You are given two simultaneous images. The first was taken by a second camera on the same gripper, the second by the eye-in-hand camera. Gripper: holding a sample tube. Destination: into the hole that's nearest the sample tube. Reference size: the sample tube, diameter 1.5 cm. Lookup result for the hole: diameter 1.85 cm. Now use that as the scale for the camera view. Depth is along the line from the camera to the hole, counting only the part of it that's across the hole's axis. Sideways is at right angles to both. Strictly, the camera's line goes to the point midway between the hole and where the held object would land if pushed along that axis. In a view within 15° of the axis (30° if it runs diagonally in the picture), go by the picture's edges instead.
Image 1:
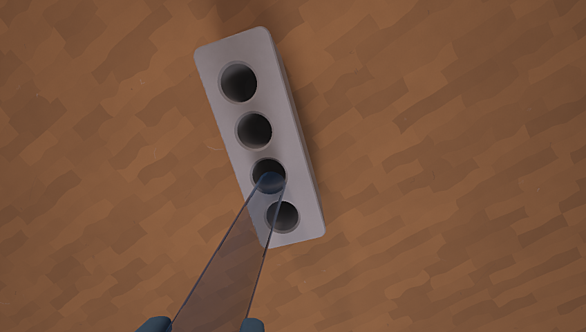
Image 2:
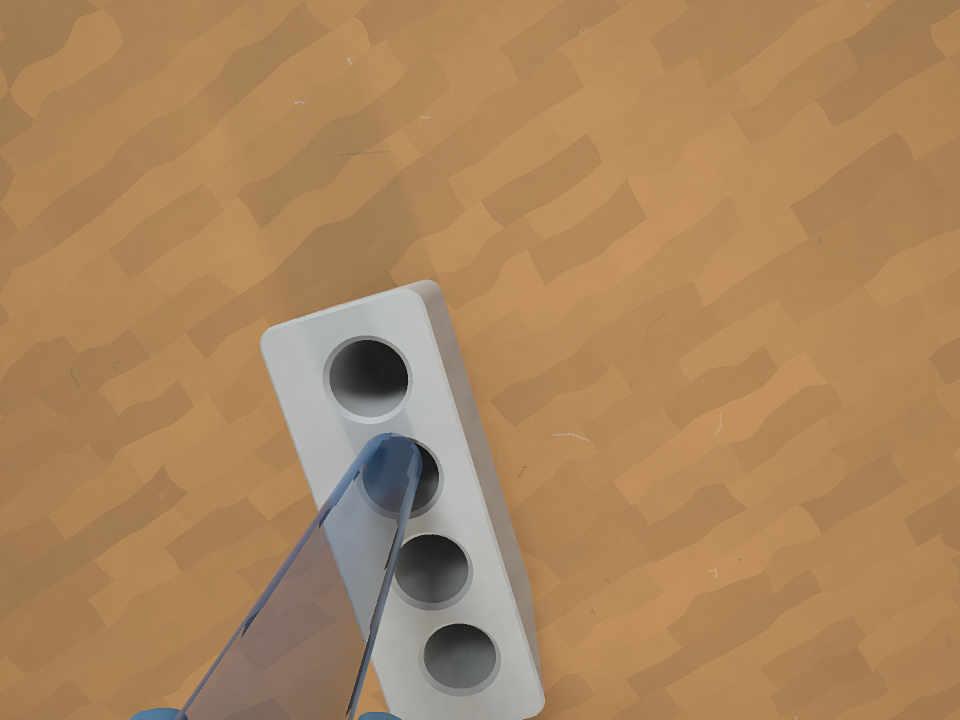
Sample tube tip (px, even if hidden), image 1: (272, 184)
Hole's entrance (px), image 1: (268, 176)
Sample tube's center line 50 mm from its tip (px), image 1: (248, 238)
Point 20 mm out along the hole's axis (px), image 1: (262, 188)
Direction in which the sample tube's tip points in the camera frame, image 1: [0.08, -0.30, 0.95]
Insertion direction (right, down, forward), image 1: [0.05, -0.24, 0.97]
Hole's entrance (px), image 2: (400, 478)
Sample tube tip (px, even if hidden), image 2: (391, 462)
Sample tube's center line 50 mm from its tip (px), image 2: (344, 562)
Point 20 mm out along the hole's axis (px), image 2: (385, 516)
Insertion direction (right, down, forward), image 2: [0.02, -0.17, 0.99]
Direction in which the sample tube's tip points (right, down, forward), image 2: [-0.01, -0.10, 0.99]
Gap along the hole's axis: 0.6 mm
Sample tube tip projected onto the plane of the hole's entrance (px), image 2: (391, 461)
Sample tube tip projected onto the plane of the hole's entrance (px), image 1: (272, 183)

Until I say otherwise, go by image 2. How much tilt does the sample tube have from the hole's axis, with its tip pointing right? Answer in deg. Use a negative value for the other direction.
0

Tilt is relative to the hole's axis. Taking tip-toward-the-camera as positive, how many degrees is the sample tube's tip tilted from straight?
-4 degrees

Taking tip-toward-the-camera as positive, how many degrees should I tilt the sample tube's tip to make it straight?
4 degrees

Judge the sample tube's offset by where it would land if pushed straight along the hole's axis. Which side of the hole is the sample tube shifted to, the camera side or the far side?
The camera side, 3.1 mm.

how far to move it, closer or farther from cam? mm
farther, 3.1 mm
